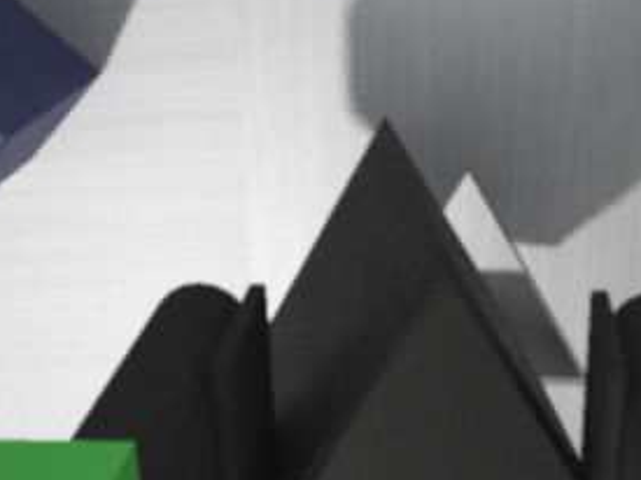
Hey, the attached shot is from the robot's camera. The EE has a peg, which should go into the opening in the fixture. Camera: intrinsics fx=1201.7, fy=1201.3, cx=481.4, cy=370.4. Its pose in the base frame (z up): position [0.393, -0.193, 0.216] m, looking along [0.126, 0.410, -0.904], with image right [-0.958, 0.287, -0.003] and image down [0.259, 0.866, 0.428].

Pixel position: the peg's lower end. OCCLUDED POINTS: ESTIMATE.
[386, 267]
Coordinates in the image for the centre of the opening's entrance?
[464, 313]
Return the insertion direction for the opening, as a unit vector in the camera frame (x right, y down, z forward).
[0.00, -0.43, 0.90]
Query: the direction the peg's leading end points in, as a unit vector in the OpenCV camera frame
[-0.18, -0.43, 0.89]
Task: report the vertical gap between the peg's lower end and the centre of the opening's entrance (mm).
20.1 mm
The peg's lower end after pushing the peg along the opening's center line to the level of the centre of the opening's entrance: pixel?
[395, 224]
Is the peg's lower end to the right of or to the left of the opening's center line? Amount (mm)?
Left, 13.1 mm
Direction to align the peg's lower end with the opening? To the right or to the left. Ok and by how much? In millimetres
Right, 13.1 mm
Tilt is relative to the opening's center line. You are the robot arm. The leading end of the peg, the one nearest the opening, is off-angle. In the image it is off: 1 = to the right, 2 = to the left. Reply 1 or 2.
2
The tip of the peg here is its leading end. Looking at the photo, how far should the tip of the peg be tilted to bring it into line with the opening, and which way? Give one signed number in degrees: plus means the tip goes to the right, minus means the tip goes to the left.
10°
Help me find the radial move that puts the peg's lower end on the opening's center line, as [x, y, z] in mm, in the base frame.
[-6.2, 18.3, 0.0]
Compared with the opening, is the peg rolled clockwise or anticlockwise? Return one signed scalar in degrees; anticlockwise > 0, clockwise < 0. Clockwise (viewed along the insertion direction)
0
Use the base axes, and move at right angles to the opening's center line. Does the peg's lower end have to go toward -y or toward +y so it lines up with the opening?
+y
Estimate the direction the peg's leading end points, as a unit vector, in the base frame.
[0.17, -0.06, -0.98]
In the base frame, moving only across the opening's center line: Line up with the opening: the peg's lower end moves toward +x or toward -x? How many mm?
-x, 6.2 mm
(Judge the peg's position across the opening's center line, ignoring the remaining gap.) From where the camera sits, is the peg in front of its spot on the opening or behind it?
in front
